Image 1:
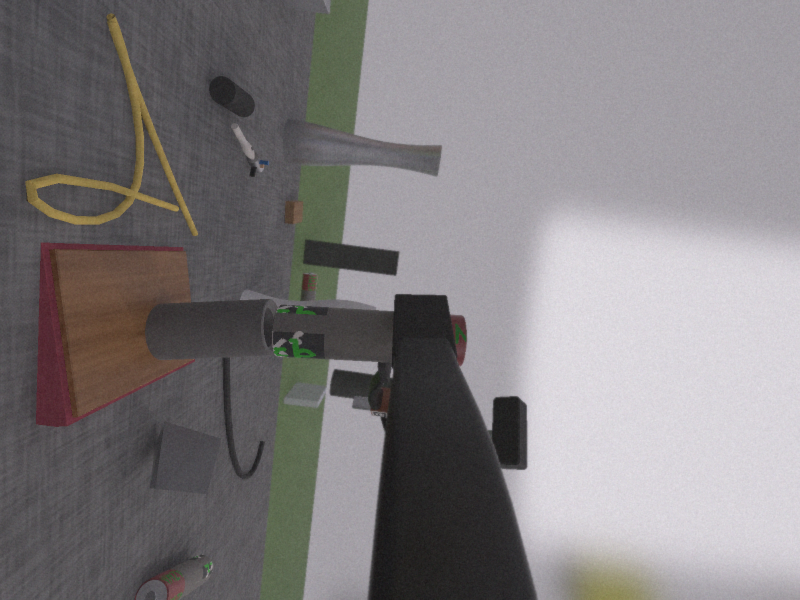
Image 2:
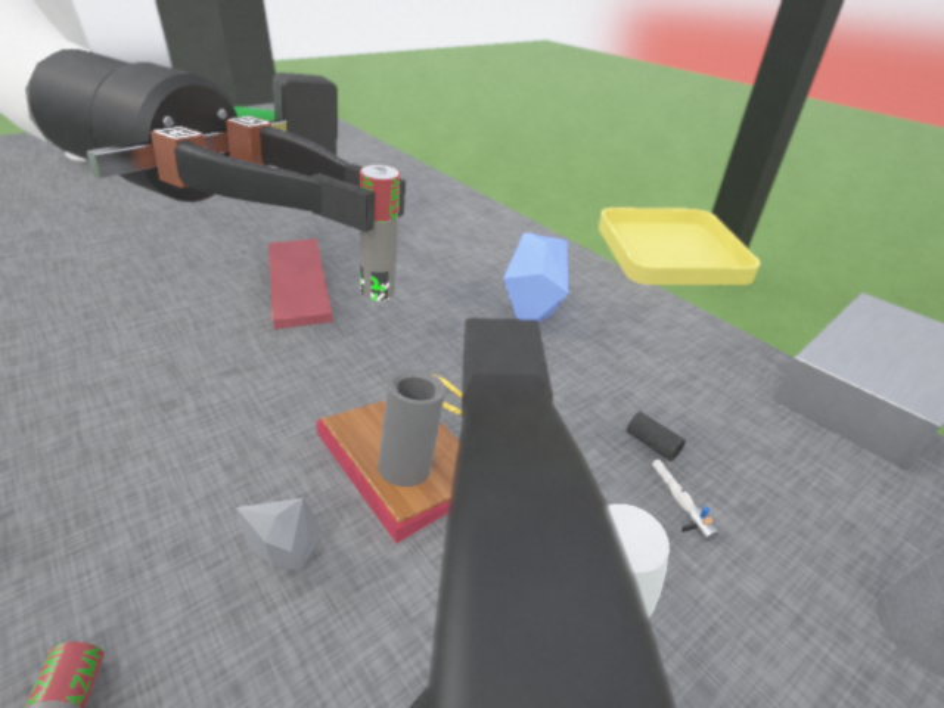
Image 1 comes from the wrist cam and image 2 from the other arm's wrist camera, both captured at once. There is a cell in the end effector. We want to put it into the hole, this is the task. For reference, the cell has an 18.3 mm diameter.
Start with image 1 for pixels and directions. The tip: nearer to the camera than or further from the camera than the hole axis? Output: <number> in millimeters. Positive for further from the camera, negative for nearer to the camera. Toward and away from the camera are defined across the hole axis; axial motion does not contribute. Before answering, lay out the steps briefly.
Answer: Image 1: tip at (278, 330), hole at (272, 327)
Image 2: tip at (377, 291), hole at (417, 385)
Let g be the gap along the axis, d the offset away from image 1's camera, and s the offset downward in image 1
s ≈ 1.5 mm
In image 1 it looks 2.1 mm out along the axis: 0.95 g + 0.32 d = 2.1
In image 2 it looks 46.1 mm out along the axis: 0.82 g - 0.51 d - 0.28 s = 46.1
Solving: g = 21.4 mm, d = -56.9 mm
So: -56.9
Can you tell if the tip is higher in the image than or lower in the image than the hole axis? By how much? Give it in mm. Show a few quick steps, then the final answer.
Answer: Tip at (278, 330), hole at (272, 327)
Gap along the axis ≈ 21.5 mm
Pushed straight in, it lands at (217, 332)
Its miss has a component of 3.4 px toward the bottom of the picture
Scale that way ≈ 2.37 px/mm
Offset = 3.4 / 2.37 = 1.4 mm
So: 1.4 mm lower
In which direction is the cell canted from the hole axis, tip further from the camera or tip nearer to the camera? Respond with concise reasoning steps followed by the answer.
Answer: If it were straight, the cell would be seen about 72° from end-on
It's seen about 76° from end-on
Its tail end leans 76 - 72 = 4° further from the camera, so its tip points nearer to the camera
So: Nearer
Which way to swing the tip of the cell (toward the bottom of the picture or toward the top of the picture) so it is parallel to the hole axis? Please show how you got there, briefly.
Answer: Tip at (278, 330)
50 mm back along its center line: (420, 338)
If it were straight, that would be at (420, 324)
The difference has a component of 14.2 px toward the bottom of the picture
At about 2.85 px/mm, that's 14.2 / 2.85 = 5.0 mm
Its tail end leans asin(5.0 / 50) = 6° that way, so its tip points toward the top of the picture
So: Down
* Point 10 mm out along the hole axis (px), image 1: (292, 326)
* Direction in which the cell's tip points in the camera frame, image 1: [-1.00, -0.06, -0.05]
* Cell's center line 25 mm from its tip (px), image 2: (378, 249)
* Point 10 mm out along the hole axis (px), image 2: (420, 368)
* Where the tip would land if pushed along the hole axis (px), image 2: (374, 326)
